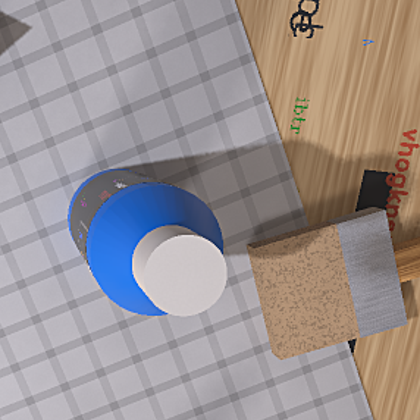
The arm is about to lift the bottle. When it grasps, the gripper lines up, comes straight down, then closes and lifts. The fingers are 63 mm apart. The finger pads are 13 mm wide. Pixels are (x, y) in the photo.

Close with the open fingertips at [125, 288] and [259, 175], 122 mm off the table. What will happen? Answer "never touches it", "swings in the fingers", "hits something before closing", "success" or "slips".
success
